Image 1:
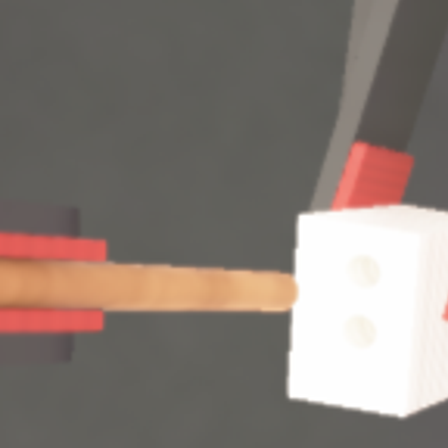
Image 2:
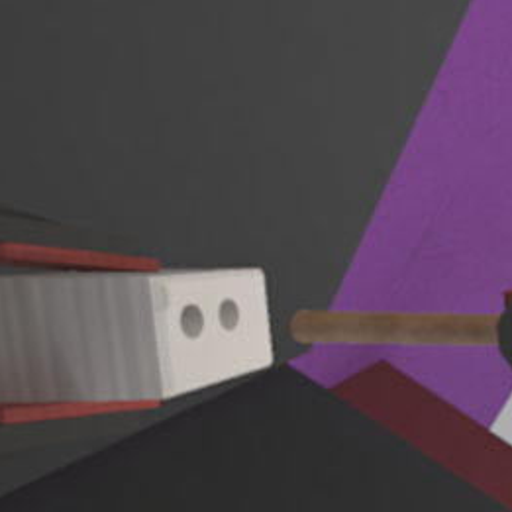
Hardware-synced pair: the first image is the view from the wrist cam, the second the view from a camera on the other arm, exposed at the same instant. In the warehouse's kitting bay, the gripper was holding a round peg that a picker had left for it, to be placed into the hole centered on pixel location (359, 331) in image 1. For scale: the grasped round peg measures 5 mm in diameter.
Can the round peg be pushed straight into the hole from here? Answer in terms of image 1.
Not yet. Swing the round peg's rear end 10 degrees toward the bottom of the picture and 3 degrees to the far side, pivoting on its tip. Shift the round peg 7.9 mm toward the bottom of the picture and 2.1 mm to the far side. Then push it straight in.
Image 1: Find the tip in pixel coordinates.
(281, 291)
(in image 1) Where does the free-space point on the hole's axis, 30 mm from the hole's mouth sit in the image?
(193, 378)
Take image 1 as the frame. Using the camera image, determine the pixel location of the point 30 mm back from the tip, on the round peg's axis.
(72, 284)
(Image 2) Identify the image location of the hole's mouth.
(229, 314)
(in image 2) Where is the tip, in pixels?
(302, 326)
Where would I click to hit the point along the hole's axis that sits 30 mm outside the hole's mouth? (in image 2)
(424, 311)
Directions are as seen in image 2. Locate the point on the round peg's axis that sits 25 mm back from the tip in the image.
(461, 329)
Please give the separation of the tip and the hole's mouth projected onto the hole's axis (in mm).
14.5 mm
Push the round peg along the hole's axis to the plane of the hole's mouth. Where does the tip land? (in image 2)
(197, 328)
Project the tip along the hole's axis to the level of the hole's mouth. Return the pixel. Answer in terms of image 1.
(355, 277)
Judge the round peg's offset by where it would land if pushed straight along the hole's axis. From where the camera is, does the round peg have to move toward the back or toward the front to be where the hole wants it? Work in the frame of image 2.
back
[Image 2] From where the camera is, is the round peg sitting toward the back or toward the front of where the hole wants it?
front
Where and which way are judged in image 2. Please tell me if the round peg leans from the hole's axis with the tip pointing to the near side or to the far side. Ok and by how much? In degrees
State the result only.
far side, 10 degrees
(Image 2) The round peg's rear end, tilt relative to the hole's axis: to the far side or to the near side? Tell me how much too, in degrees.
near side, 10 degrees
